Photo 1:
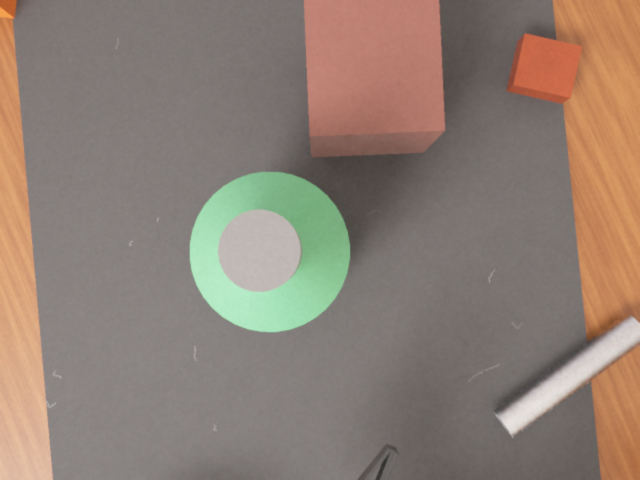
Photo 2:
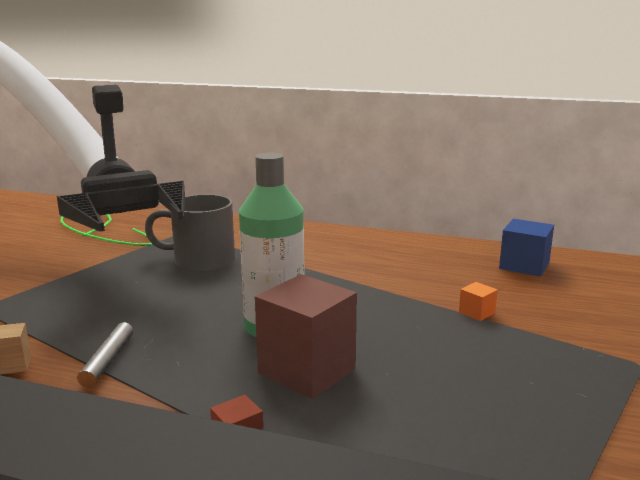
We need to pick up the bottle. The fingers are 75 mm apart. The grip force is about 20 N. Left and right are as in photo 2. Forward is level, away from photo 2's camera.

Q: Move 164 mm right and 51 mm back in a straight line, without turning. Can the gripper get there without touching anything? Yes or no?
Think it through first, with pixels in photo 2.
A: Path of the gripper's tip: (142, 221) to (301, 237)
Height above the table: 119 mm to 119 mm
After 64 mm, a finger hits the bottle at (239, 224).
Answer: No
